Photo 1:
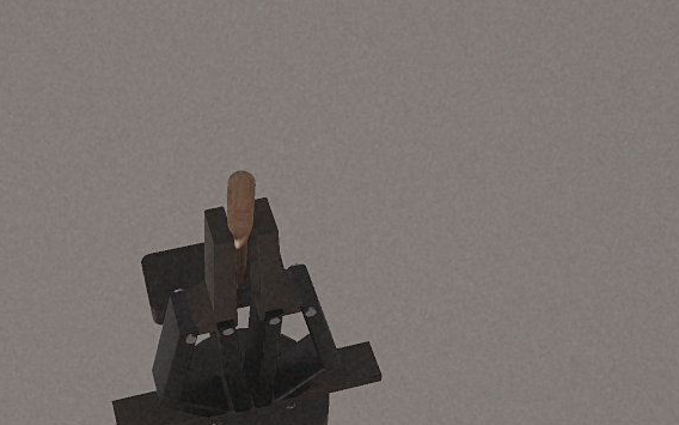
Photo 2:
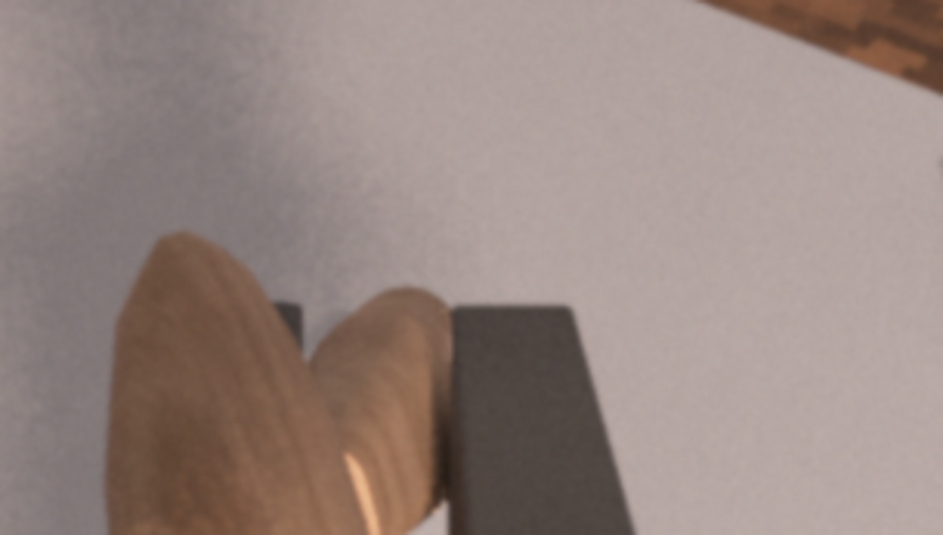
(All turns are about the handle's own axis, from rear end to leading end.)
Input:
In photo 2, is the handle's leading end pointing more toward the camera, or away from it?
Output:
away
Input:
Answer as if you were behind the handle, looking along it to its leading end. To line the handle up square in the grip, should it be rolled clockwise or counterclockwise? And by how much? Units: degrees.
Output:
clockwise, 18 degrees
